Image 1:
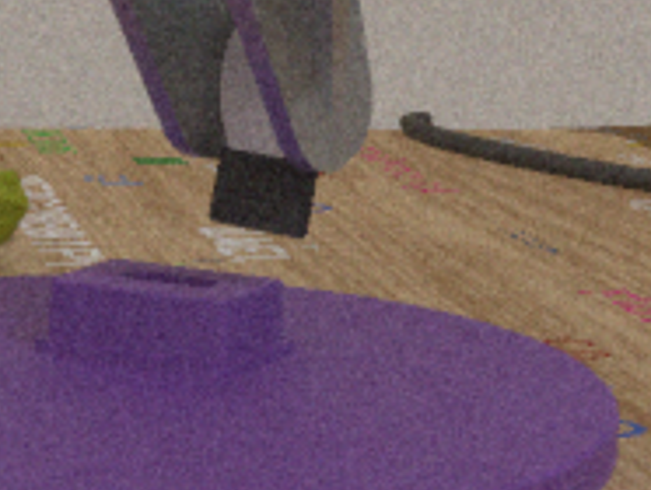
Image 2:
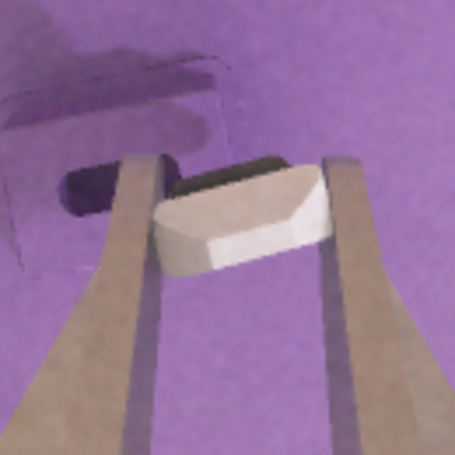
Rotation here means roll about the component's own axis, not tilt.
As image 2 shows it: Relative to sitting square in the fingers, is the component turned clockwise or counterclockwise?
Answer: counterclockwise

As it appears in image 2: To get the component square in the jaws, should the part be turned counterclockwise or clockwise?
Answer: clockwise

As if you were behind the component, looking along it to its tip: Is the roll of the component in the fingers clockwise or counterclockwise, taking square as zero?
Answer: counterclockwise
